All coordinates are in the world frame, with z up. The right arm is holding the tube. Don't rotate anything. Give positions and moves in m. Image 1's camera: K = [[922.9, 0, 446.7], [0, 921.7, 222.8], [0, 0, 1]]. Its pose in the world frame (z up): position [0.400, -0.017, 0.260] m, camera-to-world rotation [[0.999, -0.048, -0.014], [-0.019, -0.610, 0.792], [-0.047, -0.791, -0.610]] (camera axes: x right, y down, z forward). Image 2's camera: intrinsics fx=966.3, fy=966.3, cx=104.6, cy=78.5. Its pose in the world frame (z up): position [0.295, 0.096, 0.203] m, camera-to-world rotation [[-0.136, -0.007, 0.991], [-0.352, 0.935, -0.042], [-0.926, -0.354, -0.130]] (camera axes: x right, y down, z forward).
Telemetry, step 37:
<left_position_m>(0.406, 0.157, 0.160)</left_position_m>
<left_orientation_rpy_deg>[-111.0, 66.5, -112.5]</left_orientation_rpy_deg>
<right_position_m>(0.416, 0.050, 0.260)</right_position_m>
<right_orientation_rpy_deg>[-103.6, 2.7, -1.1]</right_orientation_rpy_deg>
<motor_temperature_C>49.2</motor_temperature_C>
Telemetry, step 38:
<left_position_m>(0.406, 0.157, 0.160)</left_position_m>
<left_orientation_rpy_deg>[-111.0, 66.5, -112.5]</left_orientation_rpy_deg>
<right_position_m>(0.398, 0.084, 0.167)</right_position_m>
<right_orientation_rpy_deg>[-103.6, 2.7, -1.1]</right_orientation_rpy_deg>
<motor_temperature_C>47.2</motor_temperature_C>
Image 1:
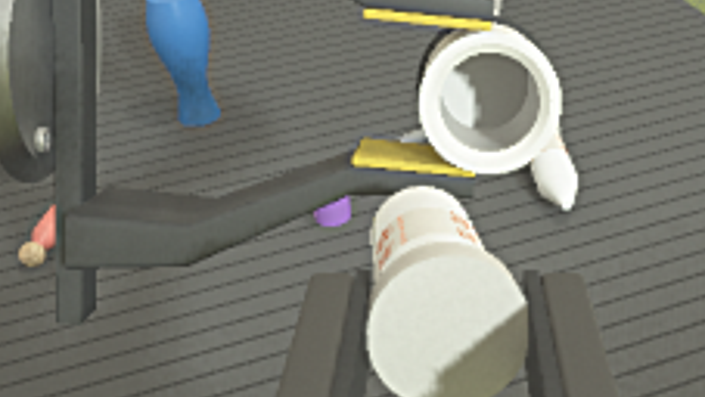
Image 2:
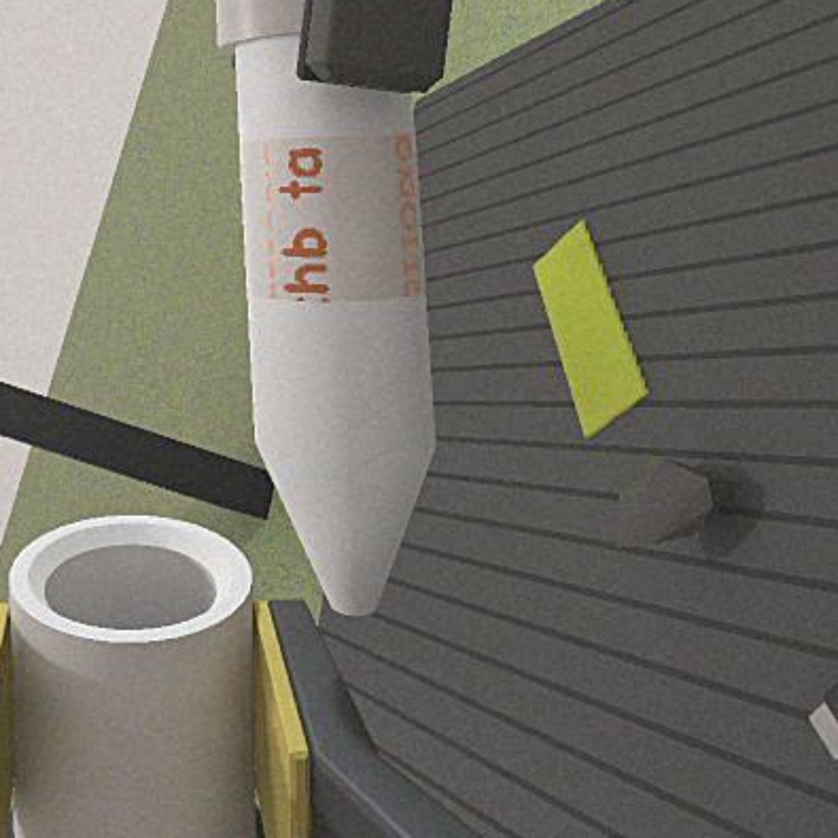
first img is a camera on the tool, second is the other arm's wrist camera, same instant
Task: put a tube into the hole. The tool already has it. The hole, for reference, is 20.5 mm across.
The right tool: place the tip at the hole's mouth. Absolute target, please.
(0.414, 0.094, 0.186)
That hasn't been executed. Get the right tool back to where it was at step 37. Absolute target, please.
(0.416, 0.050, 0.260)
